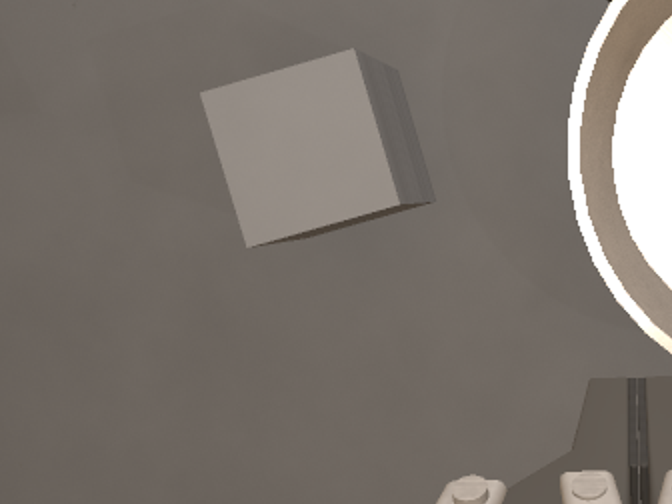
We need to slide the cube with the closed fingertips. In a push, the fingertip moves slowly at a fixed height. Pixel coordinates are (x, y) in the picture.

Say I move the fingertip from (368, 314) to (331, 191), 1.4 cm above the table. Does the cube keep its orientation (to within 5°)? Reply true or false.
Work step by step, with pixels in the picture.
In the picture, it goes mostly up.
The center of mass is at (328, 152). Projected to the push's height, it's at (338, 153).
The push's line passes left of the center of mass.
Pushing up, left of the center of mass, turns it clockwise.
Answer: false
